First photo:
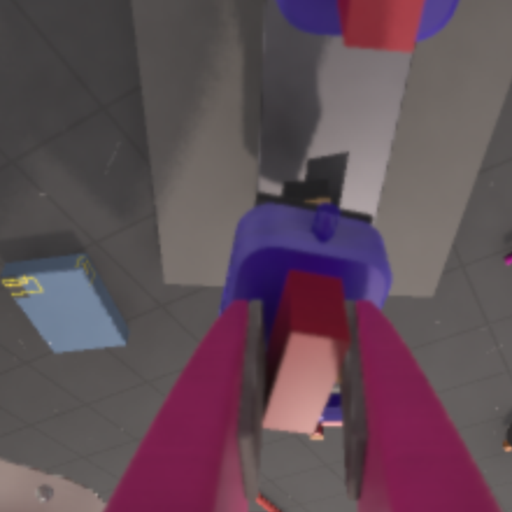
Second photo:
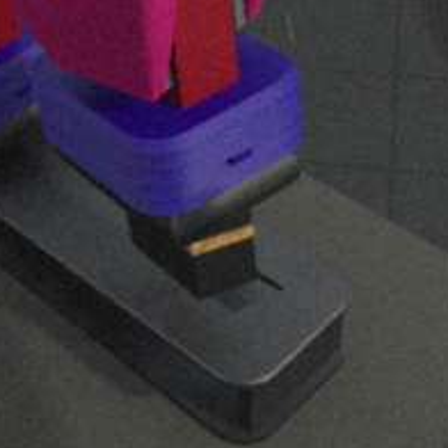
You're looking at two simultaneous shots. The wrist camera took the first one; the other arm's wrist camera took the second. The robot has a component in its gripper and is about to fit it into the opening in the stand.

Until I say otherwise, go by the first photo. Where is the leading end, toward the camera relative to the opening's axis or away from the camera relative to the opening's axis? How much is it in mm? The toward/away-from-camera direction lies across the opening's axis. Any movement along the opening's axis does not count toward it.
0.3 mm away
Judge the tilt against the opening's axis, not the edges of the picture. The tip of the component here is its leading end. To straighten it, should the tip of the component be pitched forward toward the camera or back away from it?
The tip should be pitched forward toward the camera.
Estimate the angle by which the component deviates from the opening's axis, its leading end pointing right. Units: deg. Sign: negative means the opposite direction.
-1
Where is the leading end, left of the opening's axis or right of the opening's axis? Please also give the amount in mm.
7.3 mm left
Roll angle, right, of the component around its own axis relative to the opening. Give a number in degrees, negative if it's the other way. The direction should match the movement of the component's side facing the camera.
9
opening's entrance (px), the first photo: [322, 193]
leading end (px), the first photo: [294, 217]
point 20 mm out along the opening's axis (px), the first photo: [326, 244]
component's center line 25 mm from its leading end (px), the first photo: [297, 279]
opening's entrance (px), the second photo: [211, 268]
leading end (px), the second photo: [187, 259]
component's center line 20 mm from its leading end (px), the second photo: [174, 165]
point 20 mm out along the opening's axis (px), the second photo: [210, 186]
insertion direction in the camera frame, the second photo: [0.08, 0.75, 0.65]
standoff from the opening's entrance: 9.1 mm
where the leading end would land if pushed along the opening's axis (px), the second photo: [189, 295]
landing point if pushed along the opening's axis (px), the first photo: [294, 195]
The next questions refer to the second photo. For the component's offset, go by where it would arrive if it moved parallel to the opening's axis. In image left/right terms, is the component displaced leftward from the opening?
Yes
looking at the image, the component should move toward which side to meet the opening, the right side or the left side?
the right side
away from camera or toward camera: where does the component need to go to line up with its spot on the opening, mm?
away from camera, 6.1 mm
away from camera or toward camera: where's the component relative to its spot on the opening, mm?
toward camera, 6.1 mm
